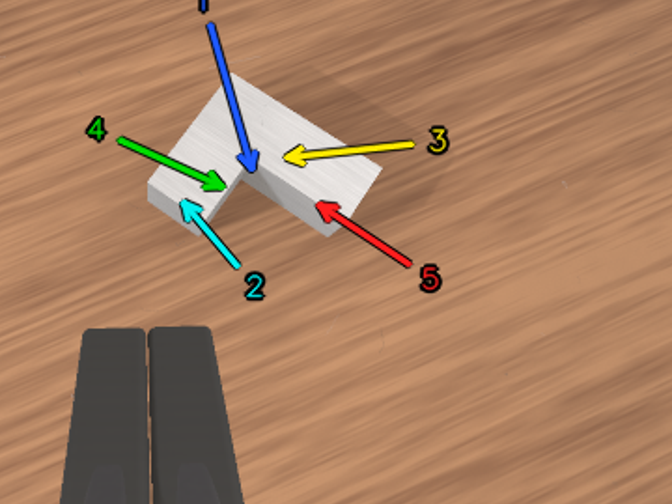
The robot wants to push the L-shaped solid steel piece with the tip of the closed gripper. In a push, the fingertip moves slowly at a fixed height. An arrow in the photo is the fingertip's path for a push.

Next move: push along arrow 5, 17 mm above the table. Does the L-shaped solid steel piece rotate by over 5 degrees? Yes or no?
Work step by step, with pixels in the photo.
The push goes from (408, 263) to (320, 205).
In the photo, it goes mostly left.
The center of mass is at (254, 163).
The push's line passes through the center of mass.
Pushing left, through the center of mass, slides it with almost no turn.
Answer: No
